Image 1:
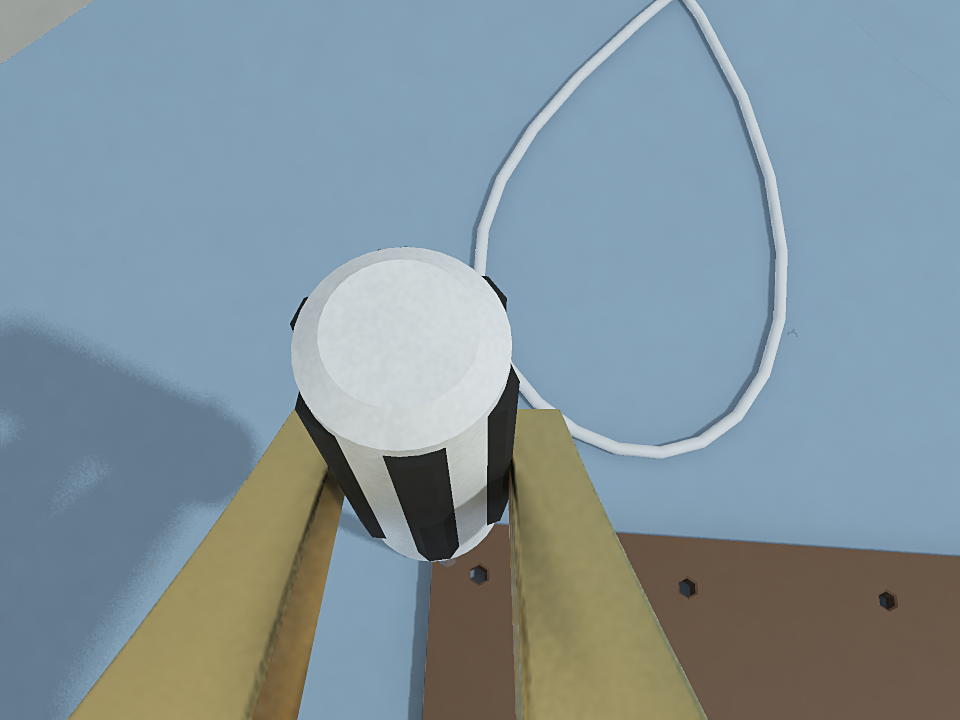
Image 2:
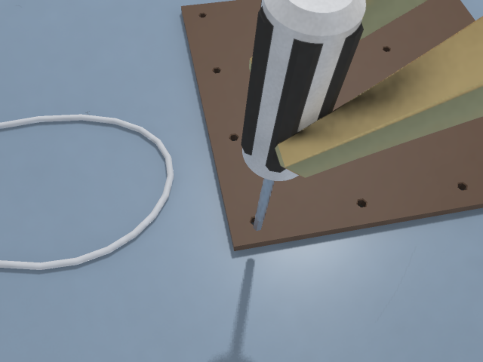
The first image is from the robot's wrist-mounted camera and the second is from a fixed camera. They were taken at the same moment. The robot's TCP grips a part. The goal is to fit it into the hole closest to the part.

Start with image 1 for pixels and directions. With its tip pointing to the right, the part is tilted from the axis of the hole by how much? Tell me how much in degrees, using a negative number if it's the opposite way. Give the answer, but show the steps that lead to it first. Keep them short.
Tip at x=447, y=558
50 mm back along its center line: x=436, y=505
If it were straight, that would be at x=473, y=499
The difference has a component of 36.9 px to the left
At about 6.12 px/mm, that's 36.9 / 6.12 = 6.0 mm
Its rear end leans asin(6.0 / 50) = 7° that way, so its tip points to the right
Answer: 7
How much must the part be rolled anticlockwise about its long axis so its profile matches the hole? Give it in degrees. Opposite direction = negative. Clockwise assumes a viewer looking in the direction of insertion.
-2
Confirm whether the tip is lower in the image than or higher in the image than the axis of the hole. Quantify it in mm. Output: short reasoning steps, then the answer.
Tip at x=447, y=558, hole at x=479, y=574
Gap along the axis ≈ 8.5 mm
Pushed straight in, it lands at x=444, y=566
Its miss has a component of 7.0 px toward the top of the picture
Scale that way ≈ 4.57 px/mm
Offset = 7.0 / 4.57 = 1.5 mm
Answer: Higher, 1.5 mm
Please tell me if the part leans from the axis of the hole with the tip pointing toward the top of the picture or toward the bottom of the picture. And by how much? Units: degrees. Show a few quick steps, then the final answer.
Tip at x=447, y=558
50 mm back along its center line: x=436, y=505
If it were straight, that would be at x=473, y=499
The difference has a component of 6.3 px toward the bottom of the picture
At about 6.02 px/mm, that's 6.3 / 6.02 = 1.0 mm
Its rear end leans asin(1.0 / 50) = 1° that way, so its tip points toward the top of the picture
Answer: Up, 1°
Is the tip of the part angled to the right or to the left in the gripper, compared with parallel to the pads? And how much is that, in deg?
0°
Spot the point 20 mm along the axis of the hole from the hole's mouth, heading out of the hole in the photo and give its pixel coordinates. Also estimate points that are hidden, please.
x=490, y=556
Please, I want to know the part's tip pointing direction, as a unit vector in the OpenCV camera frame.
[0.00, 0.38, 0.92]
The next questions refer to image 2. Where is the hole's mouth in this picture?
x=255, y=221
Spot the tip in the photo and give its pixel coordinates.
x=257, y=227
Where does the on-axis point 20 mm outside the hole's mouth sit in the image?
x=257, y=195
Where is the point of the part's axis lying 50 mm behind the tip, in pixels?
x=272, y=164
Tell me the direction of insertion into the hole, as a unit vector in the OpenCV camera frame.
[-0.02, 0.57, 0.82]
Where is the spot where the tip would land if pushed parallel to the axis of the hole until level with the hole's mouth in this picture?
x=256, y=237
